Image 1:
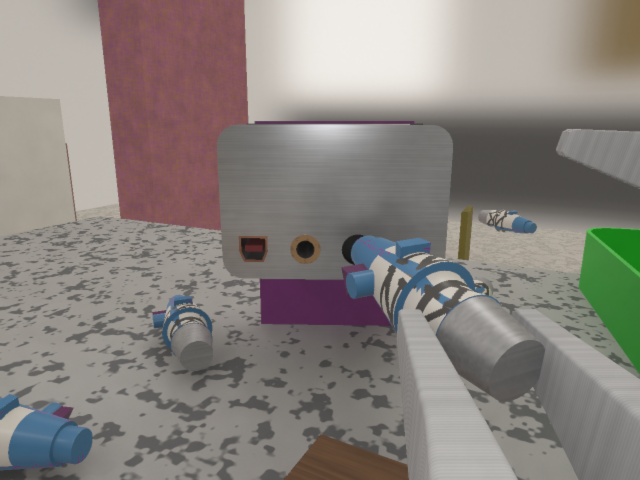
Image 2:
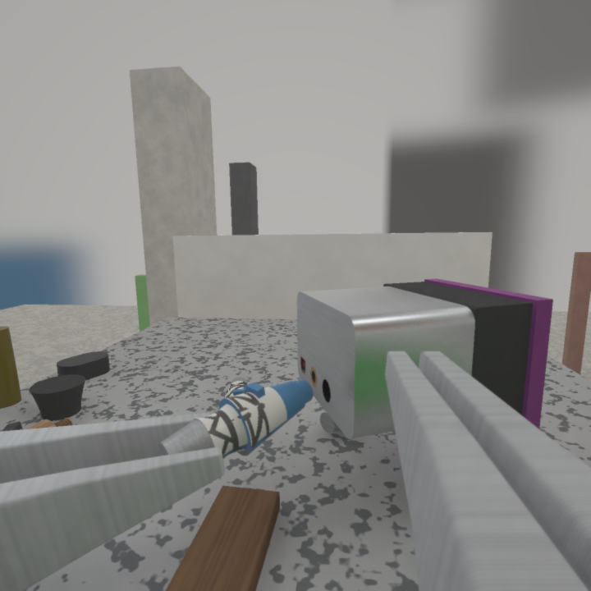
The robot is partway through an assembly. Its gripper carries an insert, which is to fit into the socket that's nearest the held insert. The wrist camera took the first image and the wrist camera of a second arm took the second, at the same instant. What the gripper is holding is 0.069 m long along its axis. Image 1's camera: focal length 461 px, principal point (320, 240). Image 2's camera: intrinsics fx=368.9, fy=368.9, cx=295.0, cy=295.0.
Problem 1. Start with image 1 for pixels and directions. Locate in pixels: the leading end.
(365, 250)

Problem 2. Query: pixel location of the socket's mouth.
(357, 249)

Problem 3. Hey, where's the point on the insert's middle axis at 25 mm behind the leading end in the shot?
(404, 281)

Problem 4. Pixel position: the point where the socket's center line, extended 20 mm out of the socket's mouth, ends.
(360, 266)

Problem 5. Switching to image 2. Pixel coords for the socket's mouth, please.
(326, 390)

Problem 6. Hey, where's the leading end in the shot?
(305, 389)

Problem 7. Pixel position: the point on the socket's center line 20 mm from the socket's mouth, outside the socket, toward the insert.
(287, 396)

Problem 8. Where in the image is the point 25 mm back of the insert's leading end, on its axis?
(263, 411)

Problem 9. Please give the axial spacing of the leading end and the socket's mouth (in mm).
11

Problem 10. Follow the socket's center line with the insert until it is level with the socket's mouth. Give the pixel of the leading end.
(327, 386)

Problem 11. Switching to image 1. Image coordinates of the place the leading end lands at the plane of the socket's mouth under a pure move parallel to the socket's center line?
(363, 242)

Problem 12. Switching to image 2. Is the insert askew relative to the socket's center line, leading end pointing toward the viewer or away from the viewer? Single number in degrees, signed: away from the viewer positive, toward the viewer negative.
19

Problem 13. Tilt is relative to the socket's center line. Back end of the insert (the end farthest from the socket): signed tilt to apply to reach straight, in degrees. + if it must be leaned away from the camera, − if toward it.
19°

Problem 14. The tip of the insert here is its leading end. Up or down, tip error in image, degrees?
Up 16°

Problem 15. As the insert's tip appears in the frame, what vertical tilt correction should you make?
Tip tilted down

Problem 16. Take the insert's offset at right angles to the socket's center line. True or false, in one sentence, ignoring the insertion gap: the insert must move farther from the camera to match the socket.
True, it must move farther from the camera.

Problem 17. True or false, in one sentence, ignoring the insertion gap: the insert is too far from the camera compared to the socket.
False, it is not too far from the camera.

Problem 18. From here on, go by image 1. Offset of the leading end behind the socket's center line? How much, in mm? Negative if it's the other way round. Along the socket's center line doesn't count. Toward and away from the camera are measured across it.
-2

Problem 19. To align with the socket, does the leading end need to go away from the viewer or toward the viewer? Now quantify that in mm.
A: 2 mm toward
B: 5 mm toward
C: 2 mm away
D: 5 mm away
C
